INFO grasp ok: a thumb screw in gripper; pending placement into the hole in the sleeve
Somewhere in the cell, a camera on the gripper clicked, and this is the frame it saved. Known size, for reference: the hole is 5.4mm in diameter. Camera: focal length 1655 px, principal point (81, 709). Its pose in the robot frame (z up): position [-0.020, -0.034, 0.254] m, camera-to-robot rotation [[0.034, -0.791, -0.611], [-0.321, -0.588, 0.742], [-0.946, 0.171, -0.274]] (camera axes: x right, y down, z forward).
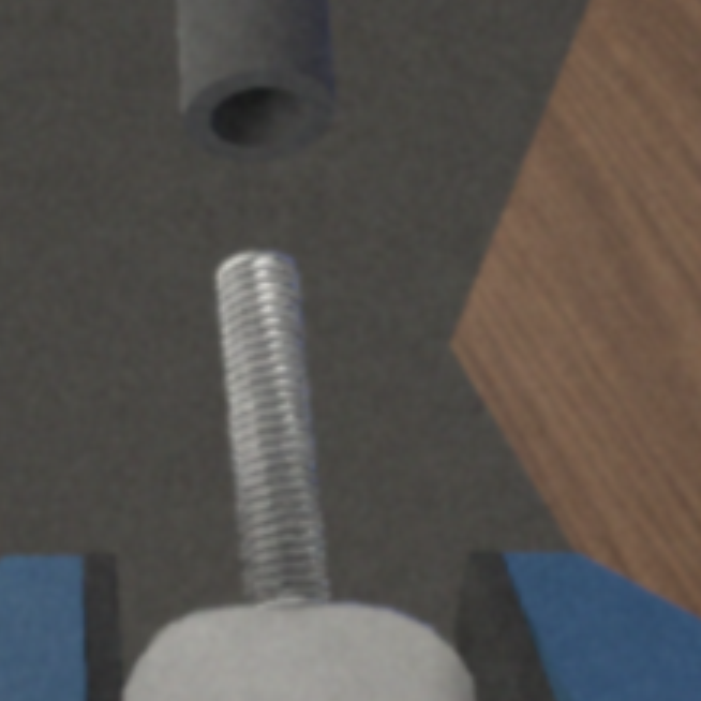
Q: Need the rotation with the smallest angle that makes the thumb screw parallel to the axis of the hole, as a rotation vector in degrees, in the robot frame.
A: [-1, 0, -3]
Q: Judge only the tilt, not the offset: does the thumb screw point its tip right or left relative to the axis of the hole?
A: Left
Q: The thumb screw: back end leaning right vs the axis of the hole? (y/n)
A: Yes
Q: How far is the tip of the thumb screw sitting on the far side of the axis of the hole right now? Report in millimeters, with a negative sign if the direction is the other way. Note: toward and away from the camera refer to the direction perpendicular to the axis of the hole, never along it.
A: 12.0
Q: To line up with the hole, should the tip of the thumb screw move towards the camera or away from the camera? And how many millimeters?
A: 12.0 mm towards
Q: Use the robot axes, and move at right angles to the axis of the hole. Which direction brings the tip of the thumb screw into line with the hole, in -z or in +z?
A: +z
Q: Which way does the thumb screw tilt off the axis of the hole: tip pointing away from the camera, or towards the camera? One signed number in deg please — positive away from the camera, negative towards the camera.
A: 2
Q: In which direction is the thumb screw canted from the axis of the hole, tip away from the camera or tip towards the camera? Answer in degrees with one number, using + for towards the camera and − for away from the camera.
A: -2
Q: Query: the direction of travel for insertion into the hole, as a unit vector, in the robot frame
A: [0.60, 0.77, -0.22]
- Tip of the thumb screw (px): (257, 272)
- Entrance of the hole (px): (259, 117)
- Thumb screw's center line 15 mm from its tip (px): (277, 498)
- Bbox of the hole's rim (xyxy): [209, 86, 309, 147]
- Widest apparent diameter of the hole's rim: 100 px
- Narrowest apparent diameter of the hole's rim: 60 px
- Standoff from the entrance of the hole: 2.4 mm
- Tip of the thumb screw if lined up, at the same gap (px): (261, 156)
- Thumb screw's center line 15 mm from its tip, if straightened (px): (269, 502)
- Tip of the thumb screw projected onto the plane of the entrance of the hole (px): (255, 237)
